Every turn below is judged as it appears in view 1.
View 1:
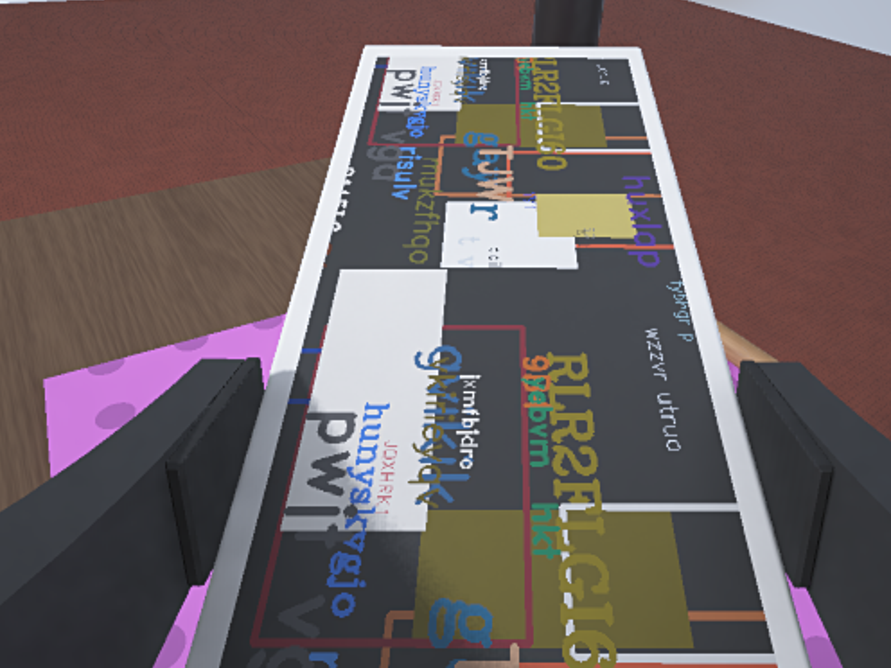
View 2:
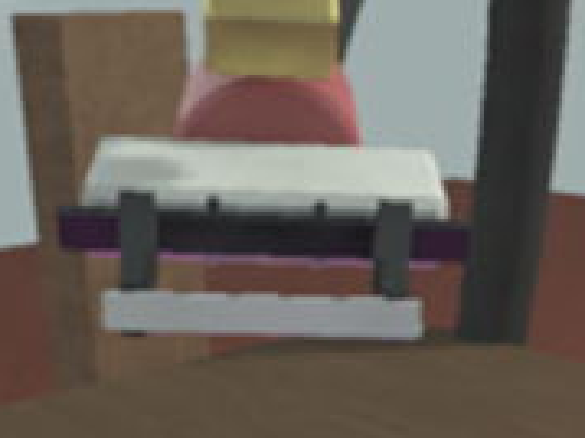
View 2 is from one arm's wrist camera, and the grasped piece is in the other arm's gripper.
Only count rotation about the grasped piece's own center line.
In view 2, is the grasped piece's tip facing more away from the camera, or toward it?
toward
